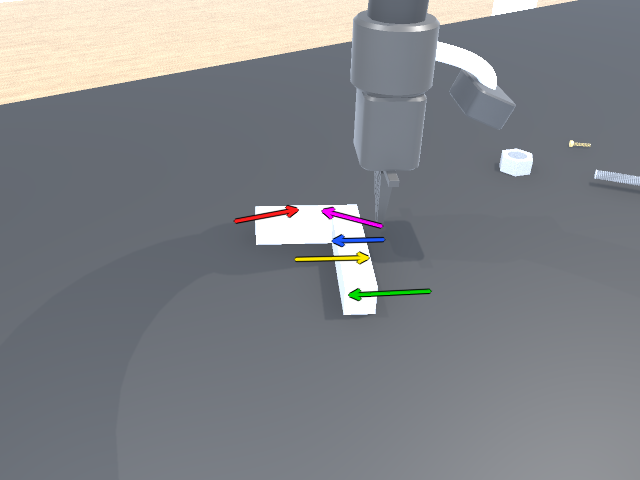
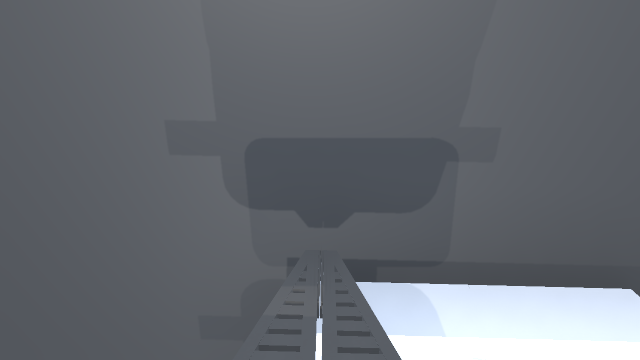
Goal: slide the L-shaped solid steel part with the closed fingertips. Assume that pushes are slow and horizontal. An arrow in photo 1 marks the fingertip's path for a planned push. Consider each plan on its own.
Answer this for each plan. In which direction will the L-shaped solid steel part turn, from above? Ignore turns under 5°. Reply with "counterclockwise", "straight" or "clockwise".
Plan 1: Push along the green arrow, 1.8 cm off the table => clockwise
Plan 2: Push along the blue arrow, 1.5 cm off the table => straight
